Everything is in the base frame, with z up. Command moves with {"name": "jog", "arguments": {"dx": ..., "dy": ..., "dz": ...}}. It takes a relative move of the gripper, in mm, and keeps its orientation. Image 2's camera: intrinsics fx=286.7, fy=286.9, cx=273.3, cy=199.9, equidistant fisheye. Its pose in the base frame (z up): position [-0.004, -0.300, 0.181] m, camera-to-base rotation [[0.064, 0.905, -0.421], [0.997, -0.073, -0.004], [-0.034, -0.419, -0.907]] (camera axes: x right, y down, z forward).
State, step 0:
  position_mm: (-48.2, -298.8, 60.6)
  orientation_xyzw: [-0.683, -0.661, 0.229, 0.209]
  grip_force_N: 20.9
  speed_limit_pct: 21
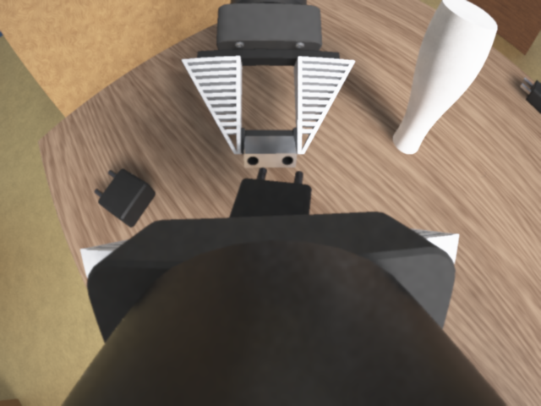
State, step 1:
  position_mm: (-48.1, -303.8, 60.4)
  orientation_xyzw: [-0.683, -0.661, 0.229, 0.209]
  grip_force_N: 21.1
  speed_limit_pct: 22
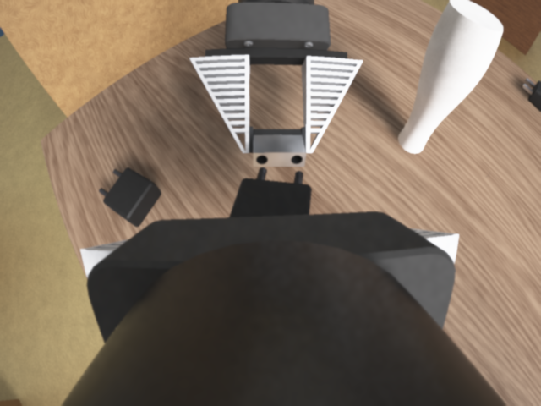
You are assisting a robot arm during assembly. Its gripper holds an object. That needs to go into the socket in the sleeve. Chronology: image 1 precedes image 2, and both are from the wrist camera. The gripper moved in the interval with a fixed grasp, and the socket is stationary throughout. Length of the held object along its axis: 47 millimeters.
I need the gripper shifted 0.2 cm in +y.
{"name": "jog", "arguments": {"dx": 0.0, "dy": 2.0, "dz": 0.0}}

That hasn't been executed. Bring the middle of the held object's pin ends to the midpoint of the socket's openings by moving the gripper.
{"name": "jog", "arguments": {"dx": -9.2, "dy": -0.3, "dz": -3.0}}
